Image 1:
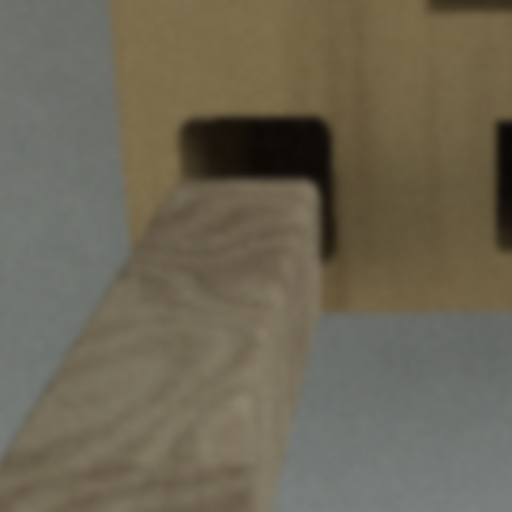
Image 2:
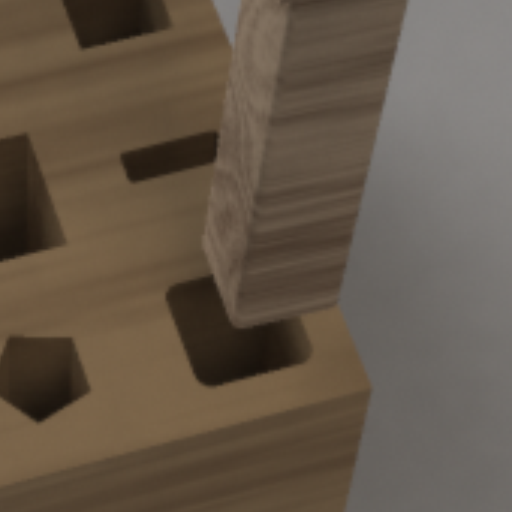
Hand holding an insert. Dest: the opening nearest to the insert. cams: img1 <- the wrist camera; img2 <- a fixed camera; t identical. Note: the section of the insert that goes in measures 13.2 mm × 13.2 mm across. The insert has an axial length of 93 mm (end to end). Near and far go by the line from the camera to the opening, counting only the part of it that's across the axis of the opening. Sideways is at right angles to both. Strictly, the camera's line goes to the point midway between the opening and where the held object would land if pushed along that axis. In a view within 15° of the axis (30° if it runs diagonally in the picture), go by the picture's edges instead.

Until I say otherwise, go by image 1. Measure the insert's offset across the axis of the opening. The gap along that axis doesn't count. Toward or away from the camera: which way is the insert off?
Away from the camera

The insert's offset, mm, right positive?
2 mm

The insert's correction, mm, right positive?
-2 mm

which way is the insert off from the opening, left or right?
right

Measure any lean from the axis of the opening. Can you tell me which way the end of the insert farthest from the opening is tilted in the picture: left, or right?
Right
